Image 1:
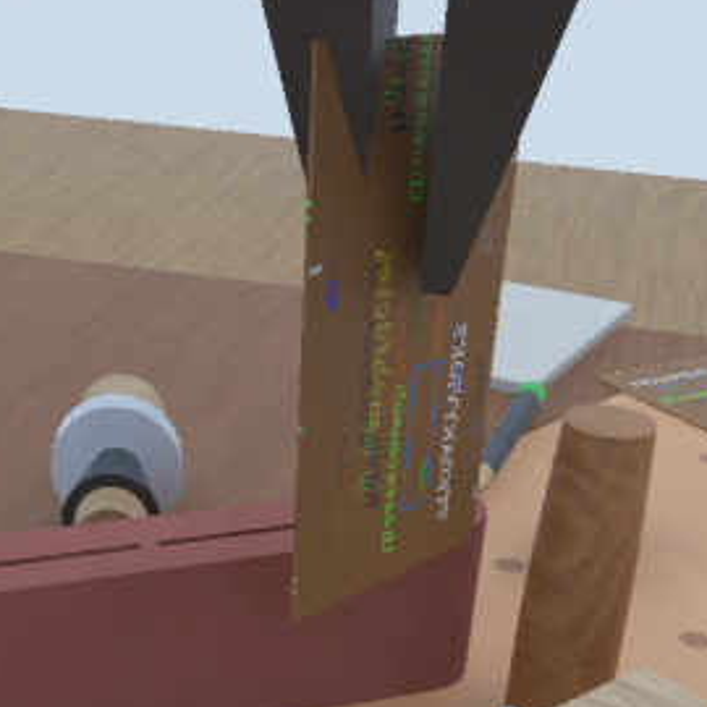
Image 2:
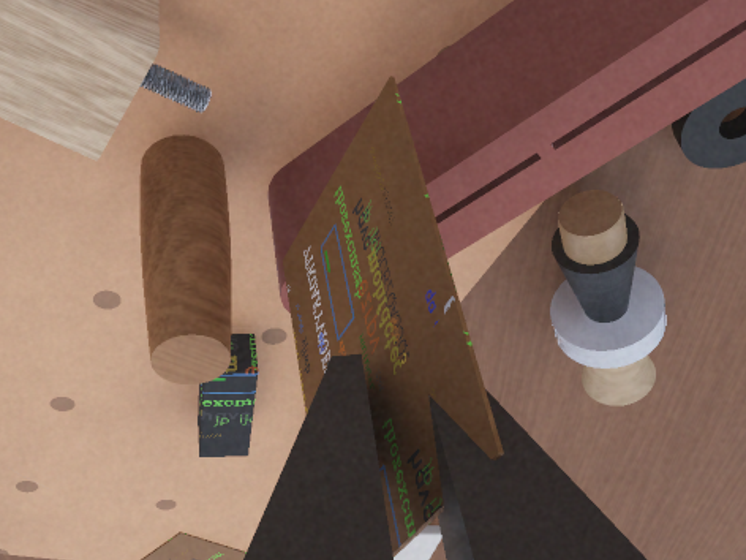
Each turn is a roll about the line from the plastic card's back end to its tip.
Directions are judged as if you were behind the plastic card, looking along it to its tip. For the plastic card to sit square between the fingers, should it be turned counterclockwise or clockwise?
counterclockwise
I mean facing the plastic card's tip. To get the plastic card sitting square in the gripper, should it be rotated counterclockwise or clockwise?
clockwise
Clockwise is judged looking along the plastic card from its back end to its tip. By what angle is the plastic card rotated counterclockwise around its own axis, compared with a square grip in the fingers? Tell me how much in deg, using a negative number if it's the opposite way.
-28
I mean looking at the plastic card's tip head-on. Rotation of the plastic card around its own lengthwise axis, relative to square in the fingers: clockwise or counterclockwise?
counterclockwise
